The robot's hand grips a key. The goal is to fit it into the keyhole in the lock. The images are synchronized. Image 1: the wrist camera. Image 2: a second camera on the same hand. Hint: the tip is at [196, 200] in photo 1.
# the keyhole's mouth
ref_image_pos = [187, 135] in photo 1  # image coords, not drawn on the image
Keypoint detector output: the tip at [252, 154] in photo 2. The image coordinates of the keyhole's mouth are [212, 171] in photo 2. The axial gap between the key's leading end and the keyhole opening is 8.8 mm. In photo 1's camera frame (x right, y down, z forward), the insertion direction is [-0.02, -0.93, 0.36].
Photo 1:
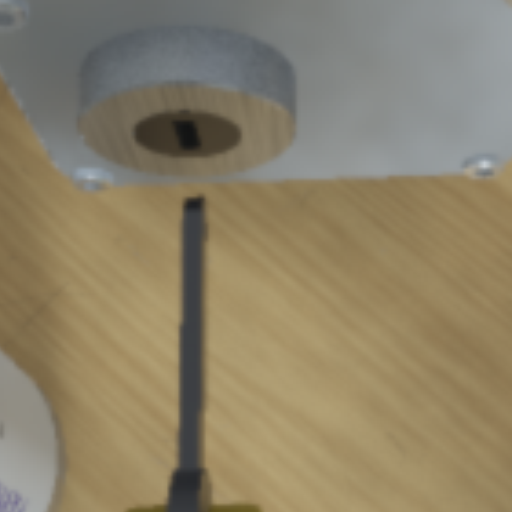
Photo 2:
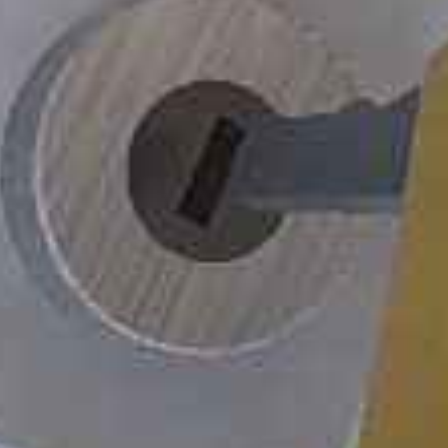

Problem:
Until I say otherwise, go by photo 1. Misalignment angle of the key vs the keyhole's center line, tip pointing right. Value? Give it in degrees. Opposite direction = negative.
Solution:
0
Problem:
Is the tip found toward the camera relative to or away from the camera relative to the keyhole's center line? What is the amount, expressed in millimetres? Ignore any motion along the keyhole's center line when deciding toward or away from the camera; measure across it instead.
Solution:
away, 1 mm
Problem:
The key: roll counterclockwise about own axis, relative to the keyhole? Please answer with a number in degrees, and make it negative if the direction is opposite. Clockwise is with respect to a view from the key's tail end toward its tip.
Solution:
-1
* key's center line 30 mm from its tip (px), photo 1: [193, 437]
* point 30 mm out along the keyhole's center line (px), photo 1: [183, 363]
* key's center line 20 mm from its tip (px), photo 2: [380, 149]
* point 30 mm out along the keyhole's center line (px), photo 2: [399, 165]
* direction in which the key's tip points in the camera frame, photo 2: [-0.53, 0.04, 0.85]
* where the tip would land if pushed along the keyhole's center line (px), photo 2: [204, 157]
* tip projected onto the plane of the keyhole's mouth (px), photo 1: [196, 137]
